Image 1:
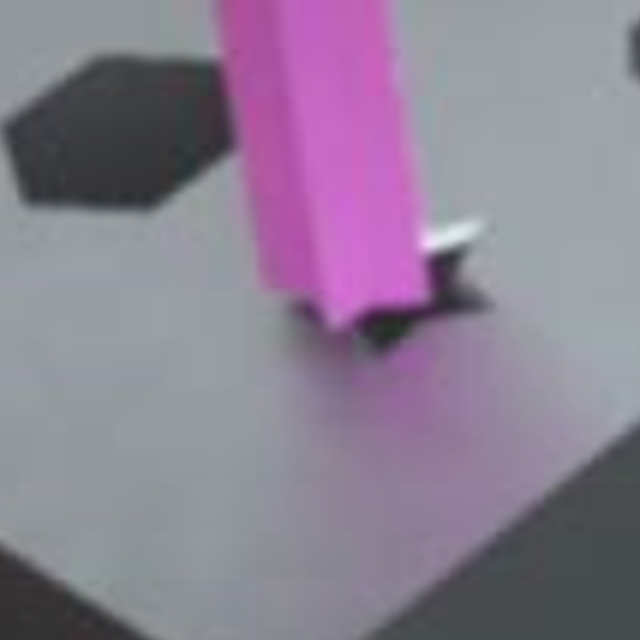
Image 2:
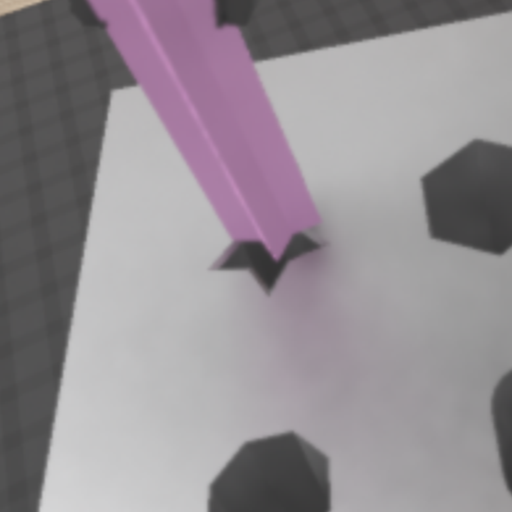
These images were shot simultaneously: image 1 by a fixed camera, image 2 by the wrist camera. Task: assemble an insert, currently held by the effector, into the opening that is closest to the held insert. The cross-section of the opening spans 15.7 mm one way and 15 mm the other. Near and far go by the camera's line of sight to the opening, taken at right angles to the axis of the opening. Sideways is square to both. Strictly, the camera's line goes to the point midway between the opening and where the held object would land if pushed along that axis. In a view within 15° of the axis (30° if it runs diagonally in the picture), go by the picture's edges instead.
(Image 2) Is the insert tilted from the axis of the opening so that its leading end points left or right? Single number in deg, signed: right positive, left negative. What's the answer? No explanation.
3
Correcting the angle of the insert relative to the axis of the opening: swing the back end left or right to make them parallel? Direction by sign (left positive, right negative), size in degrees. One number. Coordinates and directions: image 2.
-3
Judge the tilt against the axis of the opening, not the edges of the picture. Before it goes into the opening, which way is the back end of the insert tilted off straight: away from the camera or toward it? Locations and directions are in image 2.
The back end is tilted 7° toward the camera.
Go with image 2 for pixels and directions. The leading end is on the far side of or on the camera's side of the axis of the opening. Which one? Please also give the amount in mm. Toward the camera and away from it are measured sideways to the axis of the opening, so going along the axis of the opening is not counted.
far side, 2 mm
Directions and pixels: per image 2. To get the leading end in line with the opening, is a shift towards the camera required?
yes
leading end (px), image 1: [353, 279]
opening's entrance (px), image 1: [395, 286]
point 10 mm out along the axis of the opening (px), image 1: [365, 188]
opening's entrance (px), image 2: [269, 240]
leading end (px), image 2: [277, 217]
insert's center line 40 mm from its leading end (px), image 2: [197, 60]
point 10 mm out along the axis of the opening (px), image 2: [252, 200]
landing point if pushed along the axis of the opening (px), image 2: [279, 224]
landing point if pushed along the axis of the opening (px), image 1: [358, 295]
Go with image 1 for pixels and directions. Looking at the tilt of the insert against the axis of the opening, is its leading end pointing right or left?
left
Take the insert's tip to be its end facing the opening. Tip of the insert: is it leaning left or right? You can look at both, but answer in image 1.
Left.
